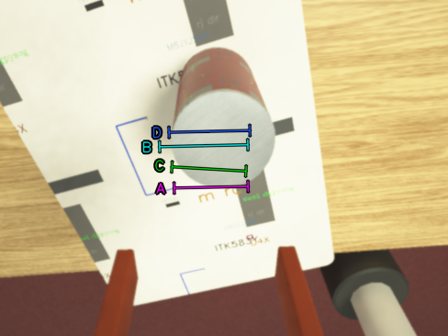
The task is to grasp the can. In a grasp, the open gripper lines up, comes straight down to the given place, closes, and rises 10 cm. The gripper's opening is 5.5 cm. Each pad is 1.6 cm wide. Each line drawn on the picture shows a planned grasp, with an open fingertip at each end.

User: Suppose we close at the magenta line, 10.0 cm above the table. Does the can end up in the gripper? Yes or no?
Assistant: No
